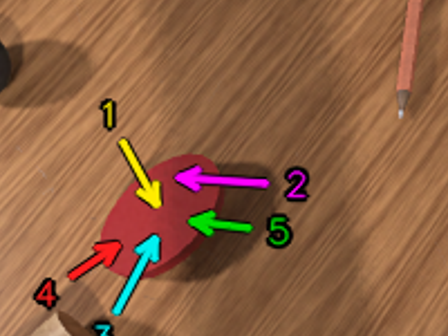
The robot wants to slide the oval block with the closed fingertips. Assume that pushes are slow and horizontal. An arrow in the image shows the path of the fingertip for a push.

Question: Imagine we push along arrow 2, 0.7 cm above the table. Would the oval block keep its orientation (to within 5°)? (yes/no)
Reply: no
